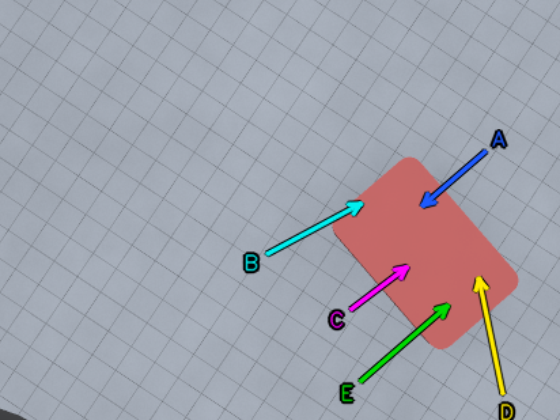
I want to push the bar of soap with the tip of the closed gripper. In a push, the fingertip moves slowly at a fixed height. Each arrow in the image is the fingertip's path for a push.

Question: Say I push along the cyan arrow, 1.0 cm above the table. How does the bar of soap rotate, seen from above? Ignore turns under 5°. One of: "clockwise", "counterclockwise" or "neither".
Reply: clockwise

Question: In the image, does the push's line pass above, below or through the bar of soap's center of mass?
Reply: Above it

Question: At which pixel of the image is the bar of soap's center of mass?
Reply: (423, 253)

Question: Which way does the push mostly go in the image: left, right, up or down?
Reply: right

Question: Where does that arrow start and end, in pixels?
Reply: From (267, 253) to (360, 203)
